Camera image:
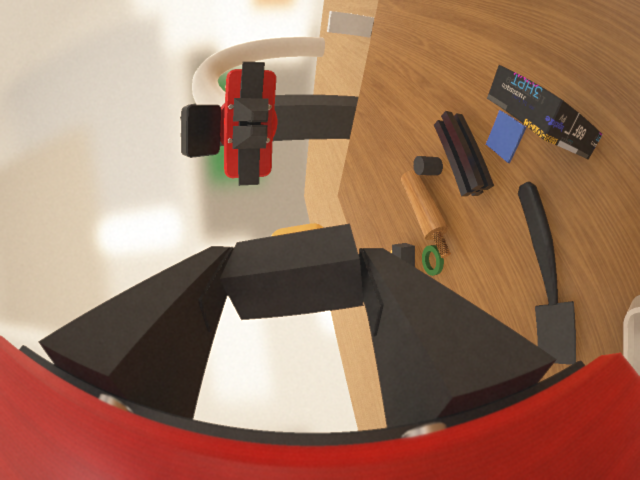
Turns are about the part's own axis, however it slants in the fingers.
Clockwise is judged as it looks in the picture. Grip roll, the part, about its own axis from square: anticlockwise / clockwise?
anticlockwise
